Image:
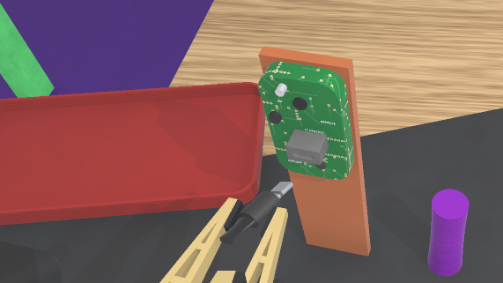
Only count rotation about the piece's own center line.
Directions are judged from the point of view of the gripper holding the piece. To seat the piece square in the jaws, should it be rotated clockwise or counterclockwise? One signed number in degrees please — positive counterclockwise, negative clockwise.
-31
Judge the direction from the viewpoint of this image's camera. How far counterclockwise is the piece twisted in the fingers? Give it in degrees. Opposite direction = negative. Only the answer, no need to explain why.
31
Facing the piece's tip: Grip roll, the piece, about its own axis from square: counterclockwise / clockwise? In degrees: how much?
clockwise, 31°
